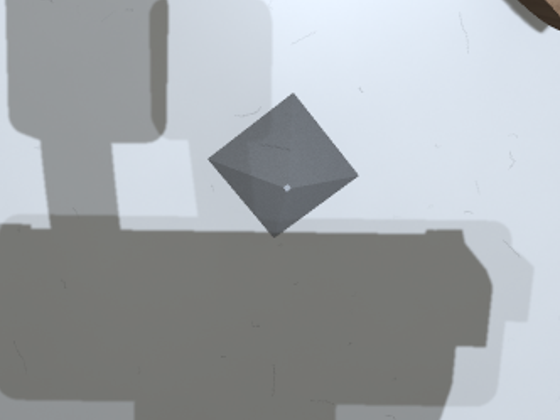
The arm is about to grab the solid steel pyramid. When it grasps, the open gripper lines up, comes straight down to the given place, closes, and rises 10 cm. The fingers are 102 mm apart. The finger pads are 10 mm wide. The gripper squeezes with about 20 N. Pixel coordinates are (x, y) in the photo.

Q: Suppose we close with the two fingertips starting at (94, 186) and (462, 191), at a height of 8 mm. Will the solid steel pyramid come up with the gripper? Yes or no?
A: No
